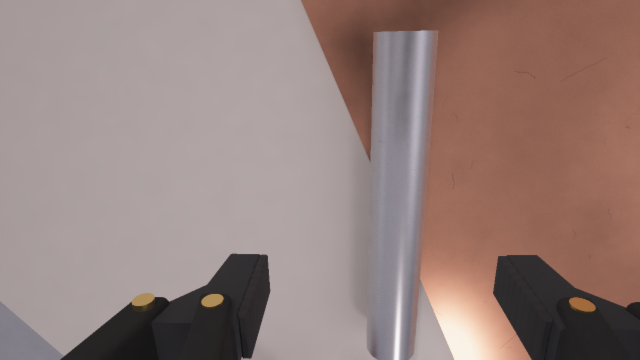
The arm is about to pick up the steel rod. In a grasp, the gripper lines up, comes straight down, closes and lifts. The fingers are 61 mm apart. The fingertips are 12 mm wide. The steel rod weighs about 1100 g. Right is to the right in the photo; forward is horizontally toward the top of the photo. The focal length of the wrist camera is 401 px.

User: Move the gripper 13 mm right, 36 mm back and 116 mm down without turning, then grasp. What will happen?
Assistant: It's held firmly, and lifts cleanly.

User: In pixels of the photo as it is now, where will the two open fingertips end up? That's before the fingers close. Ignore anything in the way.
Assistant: (328, 215) and (435, 215)

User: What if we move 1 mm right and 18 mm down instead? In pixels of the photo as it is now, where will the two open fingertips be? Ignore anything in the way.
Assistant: (281, 242) and (476, 242)
